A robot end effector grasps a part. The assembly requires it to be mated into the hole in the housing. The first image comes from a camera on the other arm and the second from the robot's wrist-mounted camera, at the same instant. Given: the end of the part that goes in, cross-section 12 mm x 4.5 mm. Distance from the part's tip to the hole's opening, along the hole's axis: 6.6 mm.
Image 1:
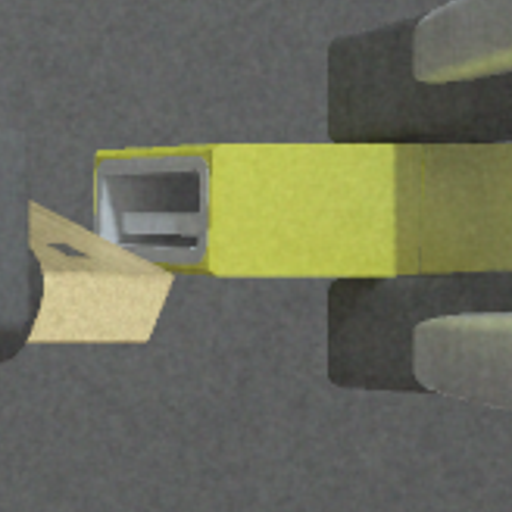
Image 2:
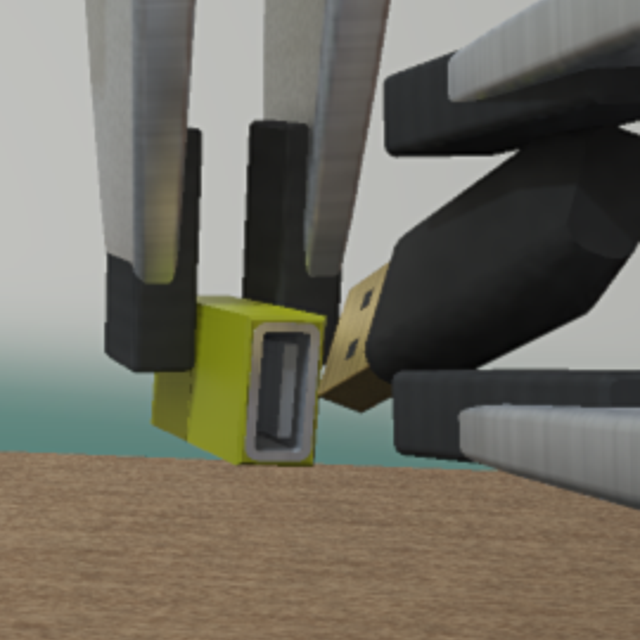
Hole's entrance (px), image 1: (148, 209)
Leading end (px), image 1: (86, 268)
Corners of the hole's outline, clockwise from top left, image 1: (102, 173), (201, 170), (198, 249), (101, 245)
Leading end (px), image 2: (355, 350)
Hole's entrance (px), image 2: (282, 392)
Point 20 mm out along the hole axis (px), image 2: (386, 428)
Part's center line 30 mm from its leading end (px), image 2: (536, 239)
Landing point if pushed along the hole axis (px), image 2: (322, 342)
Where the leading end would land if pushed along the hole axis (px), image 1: (189, 268)
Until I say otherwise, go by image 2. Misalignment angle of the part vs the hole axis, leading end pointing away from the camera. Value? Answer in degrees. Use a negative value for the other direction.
+9
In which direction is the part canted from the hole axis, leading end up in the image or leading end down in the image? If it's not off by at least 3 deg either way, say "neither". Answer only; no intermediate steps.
Down
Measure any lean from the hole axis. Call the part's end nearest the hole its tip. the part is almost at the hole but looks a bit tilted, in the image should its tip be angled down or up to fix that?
its tip should be angled up.
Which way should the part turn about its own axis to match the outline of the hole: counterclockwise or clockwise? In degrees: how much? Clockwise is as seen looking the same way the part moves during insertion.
Counterclockwise, 22 deg
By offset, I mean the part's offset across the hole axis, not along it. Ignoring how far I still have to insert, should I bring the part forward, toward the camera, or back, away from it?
I should bring it forward.
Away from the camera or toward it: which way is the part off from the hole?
away
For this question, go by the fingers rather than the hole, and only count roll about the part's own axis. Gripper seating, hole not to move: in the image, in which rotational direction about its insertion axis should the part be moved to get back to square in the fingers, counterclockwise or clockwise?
Counterclockwise
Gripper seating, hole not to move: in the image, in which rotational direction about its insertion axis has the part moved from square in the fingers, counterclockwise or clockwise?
Clockwise
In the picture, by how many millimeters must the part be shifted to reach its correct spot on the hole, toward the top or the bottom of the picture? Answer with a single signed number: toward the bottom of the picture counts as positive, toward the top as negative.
+6 mm
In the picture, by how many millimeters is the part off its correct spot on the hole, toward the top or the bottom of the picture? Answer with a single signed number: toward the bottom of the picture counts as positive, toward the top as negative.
-6 mm
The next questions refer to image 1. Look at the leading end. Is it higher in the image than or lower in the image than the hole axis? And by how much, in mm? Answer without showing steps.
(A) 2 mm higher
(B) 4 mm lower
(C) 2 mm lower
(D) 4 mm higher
B
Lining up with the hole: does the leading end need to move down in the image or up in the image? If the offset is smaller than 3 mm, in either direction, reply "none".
Up
